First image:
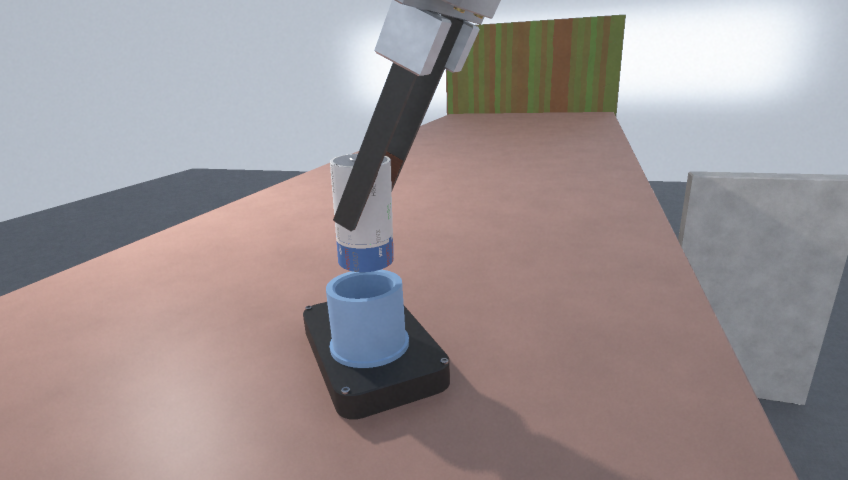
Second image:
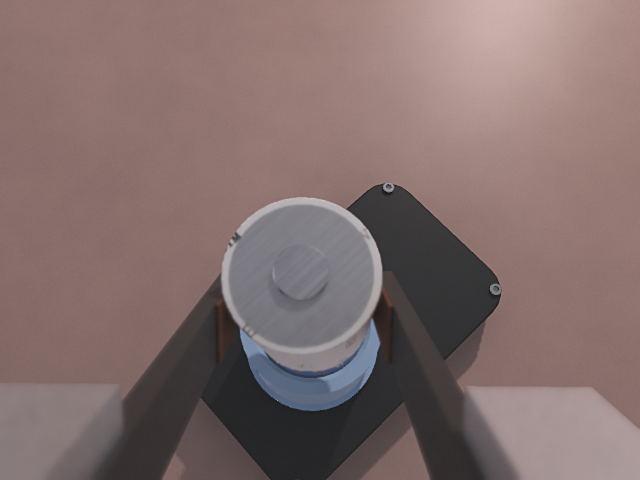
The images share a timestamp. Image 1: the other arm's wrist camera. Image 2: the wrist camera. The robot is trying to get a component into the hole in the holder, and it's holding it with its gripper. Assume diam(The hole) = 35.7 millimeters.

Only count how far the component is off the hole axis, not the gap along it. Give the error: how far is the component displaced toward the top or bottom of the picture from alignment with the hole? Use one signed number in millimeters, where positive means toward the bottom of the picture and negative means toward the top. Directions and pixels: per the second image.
+2.5 mm
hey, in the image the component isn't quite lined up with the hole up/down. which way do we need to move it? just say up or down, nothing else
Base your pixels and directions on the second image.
up
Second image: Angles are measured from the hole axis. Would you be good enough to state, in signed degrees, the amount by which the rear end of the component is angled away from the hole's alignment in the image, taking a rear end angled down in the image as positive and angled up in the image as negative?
+3°
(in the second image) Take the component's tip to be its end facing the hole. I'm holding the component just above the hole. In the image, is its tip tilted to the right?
Yes
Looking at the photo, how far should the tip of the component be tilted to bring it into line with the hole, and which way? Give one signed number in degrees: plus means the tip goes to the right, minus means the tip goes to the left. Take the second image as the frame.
-2°
